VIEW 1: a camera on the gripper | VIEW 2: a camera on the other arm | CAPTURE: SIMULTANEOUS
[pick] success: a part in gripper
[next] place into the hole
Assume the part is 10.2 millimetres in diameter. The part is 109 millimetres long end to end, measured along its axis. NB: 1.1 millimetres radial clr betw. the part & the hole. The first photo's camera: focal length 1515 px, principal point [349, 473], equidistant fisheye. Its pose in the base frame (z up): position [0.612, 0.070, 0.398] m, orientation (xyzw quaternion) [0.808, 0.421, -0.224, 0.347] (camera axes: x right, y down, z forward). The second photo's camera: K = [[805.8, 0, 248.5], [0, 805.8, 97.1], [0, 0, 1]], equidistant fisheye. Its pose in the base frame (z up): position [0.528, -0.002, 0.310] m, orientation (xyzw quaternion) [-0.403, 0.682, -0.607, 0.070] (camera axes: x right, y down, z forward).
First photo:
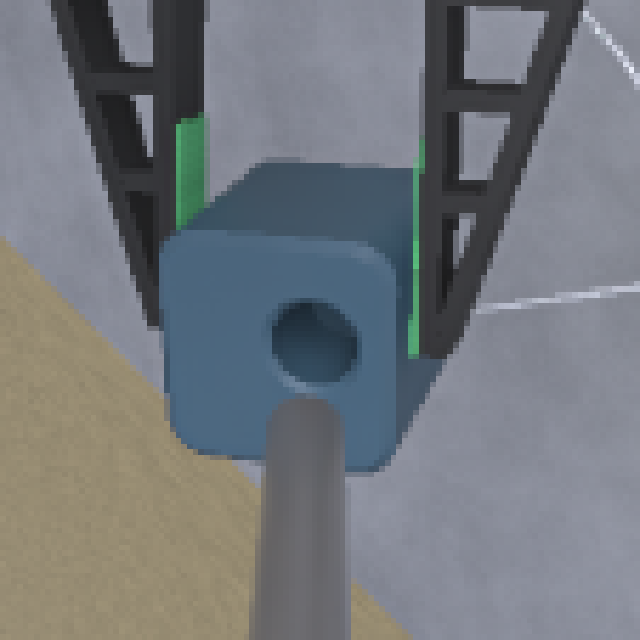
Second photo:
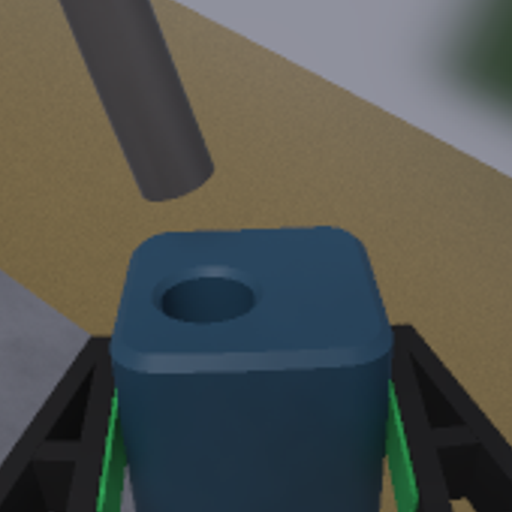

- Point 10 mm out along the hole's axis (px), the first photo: [288, 377]
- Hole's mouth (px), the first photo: [311, 347]
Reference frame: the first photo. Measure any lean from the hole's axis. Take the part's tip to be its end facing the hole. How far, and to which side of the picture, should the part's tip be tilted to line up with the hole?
17° to the right
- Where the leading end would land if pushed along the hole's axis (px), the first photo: [335, 389]
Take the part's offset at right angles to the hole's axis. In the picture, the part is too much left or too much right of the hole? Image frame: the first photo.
Too much right
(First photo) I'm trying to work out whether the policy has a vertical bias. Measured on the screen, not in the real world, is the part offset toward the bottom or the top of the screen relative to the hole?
Bottom
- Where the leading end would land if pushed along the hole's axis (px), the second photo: [184, 271]
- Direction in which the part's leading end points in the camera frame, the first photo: [-0.02, -0.41, 0.91]
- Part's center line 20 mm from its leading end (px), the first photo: [303, 497]
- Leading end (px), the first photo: [305, 432]
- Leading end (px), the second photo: [177, 179]
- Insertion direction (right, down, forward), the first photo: [0.27, -0.46, 0.85]
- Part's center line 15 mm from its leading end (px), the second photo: [135, 76]
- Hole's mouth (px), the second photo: [207, 292]
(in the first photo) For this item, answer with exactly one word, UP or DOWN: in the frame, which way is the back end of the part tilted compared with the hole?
UP
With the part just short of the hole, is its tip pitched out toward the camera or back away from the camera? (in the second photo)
Back away from the camera
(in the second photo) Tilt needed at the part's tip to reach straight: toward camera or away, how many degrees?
Toward, 3°
